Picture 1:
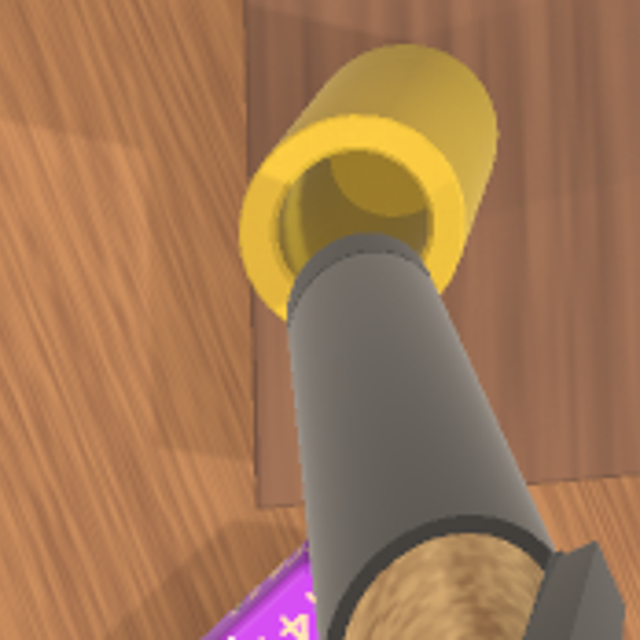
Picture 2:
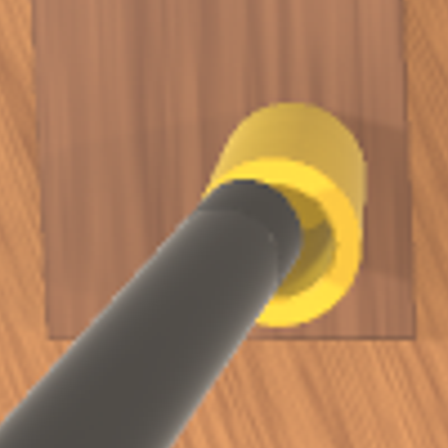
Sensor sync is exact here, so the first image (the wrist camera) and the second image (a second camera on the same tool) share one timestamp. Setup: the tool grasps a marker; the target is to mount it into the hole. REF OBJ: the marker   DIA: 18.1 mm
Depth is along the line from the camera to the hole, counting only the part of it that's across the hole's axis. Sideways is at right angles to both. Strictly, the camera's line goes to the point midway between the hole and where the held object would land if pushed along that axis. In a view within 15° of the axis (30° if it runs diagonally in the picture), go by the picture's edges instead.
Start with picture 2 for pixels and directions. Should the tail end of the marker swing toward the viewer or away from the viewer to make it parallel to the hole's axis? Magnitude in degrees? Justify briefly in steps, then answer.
Leading end at [251, 228]
50 mm back along its center line: [139, 371]
If it were straight, that would be at [216, 340]
The difference has a component of 56.8 px away from the viewer
At about 7.32 px/mm, that's 56.8 / 7.32 = 7.8 mm
Its tail end leans asin(7.8 / 50) = 9° that way, so its leading end points toward the viewer
So: Toward, 9°

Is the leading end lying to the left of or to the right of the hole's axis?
Left

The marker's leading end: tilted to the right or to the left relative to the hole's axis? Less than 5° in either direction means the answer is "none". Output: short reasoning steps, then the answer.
Leading end at [251, 228]
50 mm back along its center line: [139, 371]
If it were straight, that would be at [216, 340]
The difference has a component of 65.7 px to the left
At about 7.54 px/mm, that's 65.7 / 7.54 = 8.7 mm
Its tail end leans asin(8.7 / 50) = 10° that way, so its leading end points to the right
So: Right

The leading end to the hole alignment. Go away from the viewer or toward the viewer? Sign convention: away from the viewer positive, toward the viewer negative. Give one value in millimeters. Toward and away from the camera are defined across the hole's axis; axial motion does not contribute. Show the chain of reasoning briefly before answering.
Picture 2: leading end at [251, 228], hole at [275, 243]
Picture 1: leading end at [360, 305], hole at [352, 227]
Let g be the gap along the axis, d the offset away from picture 2's camera, and s the offset to the right in picture 2
s ≈ -4.6 mm
In picture 2 it looks -1.2 mm out along the axis: 0.3 g + 0.95 d + 0.03 s = -1.2
In picture 1 it looks 7.6 mm out along the axis: 0.31 g - 0.92 d + 0.22 s = 7.6
Solving: g = 12.6 mm, d = -5.1 mm
So: 5.1
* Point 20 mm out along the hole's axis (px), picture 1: [325, 276]
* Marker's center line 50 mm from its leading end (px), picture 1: [388, 410]
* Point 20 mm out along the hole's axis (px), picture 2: [266, 281]
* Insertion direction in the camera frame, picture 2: [0.10, -0.05, 0.99]
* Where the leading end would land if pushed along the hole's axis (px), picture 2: [257, 207]
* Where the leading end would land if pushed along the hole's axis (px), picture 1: [375, 274]

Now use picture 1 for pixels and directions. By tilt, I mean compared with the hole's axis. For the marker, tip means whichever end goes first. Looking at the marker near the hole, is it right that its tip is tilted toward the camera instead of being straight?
No
